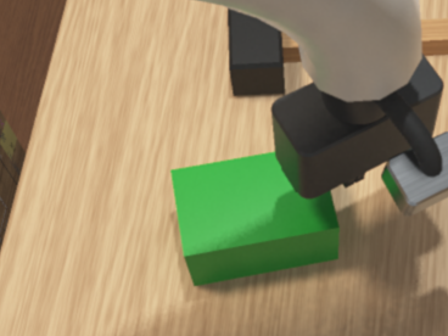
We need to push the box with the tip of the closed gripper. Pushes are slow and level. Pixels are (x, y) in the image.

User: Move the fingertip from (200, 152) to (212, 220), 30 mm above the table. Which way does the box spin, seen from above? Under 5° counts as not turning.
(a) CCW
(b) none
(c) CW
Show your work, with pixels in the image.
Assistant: In the image, it goes mostly down.
The center of mass is at (256, 215).
The push's line passes left of the center of mass.
Pushing down, left of the center of mass, turns it counterclockwise.
Answer: a
